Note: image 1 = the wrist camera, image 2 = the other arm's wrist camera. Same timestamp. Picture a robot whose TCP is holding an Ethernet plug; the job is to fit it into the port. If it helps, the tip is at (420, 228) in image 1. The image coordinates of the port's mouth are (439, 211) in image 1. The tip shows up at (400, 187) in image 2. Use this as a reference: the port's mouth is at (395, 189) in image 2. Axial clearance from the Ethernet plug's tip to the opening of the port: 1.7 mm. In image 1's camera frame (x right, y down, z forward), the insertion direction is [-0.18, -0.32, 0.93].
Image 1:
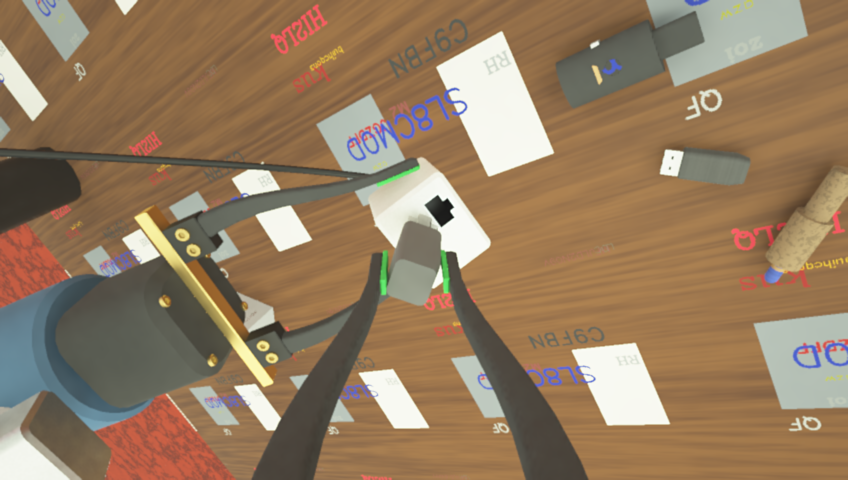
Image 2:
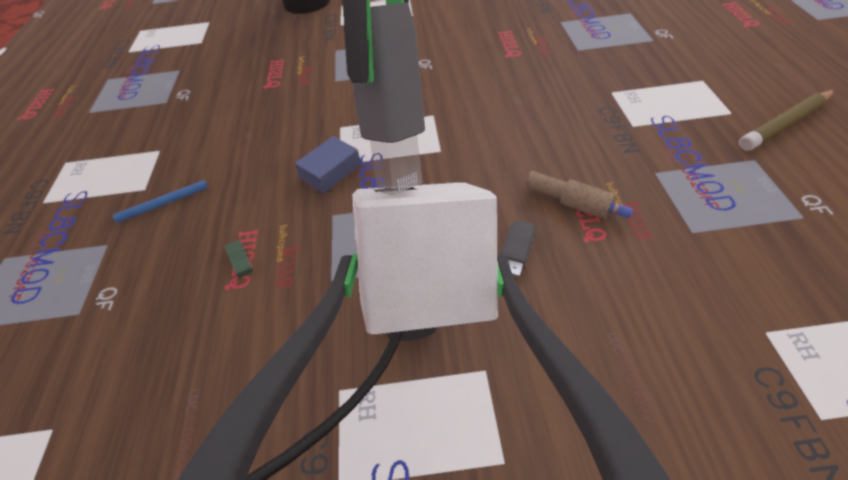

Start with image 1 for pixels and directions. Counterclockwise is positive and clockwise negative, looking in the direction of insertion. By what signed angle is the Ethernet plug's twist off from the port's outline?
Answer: +35°
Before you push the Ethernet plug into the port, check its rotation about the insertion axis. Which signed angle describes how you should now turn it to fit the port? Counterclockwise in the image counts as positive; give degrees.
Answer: -35°
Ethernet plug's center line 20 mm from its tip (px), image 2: (391, 116)
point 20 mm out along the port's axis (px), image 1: (452, 226)
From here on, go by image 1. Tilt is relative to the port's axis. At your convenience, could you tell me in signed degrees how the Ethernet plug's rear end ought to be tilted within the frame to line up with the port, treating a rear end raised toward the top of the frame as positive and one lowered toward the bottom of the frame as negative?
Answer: +2°
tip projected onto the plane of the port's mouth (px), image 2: (400, 193)
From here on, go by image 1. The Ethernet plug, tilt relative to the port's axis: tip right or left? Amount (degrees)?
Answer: 14° right
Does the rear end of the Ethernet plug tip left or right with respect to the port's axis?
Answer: left
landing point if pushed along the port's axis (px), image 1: (420, 226)
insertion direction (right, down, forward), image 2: [0.04, 0.98, 0.22]
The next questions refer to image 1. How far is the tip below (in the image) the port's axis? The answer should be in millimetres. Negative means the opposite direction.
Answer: 5.8
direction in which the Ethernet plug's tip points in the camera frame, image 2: [0.10, 0.89, 0.44]
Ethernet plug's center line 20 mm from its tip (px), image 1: (417, 248)
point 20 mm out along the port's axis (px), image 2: (391, 122)
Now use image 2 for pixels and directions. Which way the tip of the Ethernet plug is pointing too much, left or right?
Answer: It points too much to the right.
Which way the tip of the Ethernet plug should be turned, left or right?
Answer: It should be turned to the left.
